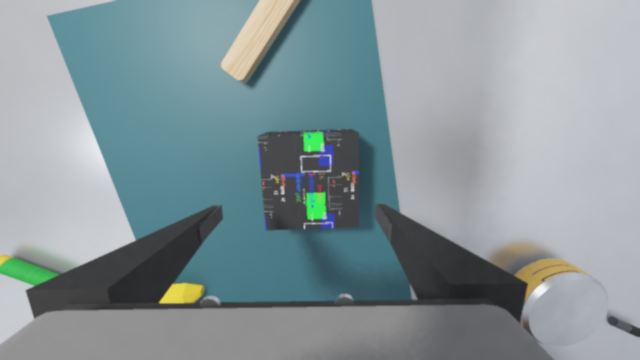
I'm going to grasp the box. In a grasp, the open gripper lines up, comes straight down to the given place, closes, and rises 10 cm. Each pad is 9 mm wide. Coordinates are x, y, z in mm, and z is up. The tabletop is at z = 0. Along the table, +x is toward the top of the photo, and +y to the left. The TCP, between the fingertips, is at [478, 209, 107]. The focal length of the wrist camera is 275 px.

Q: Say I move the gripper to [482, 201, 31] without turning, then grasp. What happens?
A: It's held firmly, and lifts cleanly.

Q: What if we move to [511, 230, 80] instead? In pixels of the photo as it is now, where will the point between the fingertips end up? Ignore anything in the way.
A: [268, 149]

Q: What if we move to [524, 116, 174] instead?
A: [578, 147]

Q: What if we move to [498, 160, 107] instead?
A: [383, 176]

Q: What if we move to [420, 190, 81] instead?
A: [328, 272]

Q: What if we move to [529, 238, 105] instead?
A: [244, 121]

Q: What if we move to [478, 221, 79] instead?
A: [284, 196]

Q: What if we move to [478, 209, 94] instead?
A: [300, 203]

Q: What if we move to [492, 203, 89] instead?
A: [309, 180]
